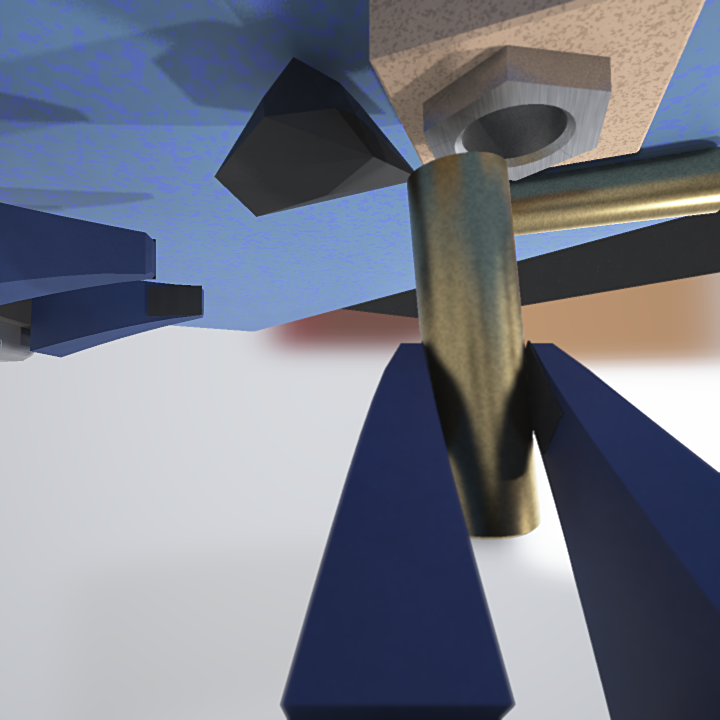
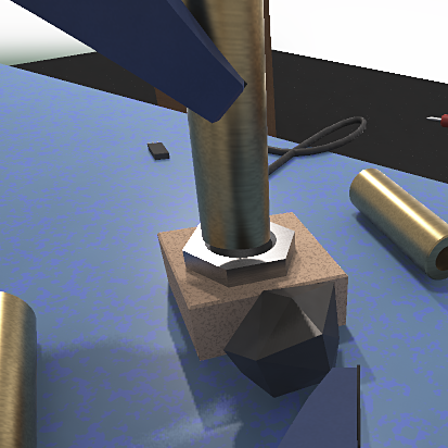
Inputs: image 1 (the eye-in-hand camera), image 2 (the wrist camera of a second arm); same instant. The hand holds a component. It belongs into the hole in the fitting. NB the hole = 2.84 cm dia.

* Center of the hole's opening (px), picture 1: (512,140)
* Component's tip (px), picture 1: (455,176)
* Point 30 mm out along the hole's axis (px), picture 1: (515,243)
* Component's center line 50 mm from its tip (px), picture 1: (471,351)
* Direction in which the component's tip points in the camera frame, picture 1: [-0.08, -1.00, 0.03]
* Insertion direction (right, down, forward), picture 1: [0.00, -1.00, 0.06]
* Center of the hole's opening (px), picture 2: (240,240)
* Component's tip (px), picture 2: (236,235)
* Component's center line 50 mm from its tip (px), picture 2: (226,99)
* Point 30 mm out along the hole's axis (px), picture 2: (233,173)
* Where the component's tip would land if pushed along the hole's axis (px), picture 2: (239,258)
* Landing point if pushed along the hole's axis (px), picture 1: (455,141)

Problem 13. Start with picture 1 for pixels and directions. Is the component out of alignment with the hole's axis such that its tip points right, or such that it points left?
Left

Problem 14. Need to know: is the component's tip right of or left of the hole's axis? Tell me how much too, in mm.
Left, 16 mm

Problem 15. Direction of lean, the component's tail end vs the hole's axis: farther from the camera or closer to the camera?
Farther
